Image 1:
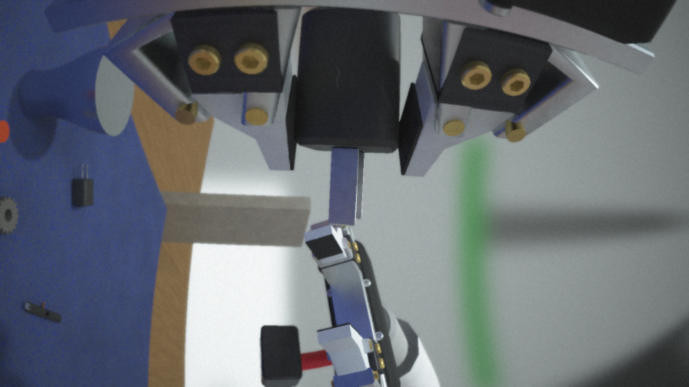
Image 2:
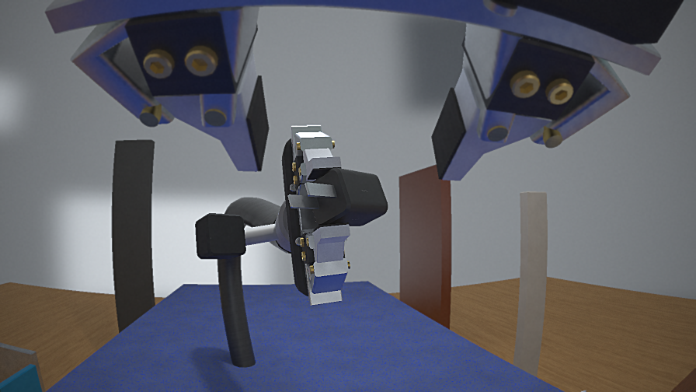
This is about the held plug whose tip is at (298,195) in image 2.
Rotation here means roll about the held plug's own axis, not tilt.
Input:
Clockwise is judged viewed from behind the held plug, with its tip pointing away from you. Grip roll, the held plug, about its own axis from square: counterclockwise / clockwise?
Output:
clockwise

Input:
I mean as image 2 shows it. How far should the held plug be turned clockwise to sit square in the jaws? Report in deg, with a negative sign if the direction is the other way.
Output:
+13

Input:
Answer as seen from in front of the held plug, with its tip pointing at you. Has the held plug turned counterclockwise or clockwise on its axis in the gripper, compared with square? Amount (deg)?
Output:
counterclockwise, 13 deg
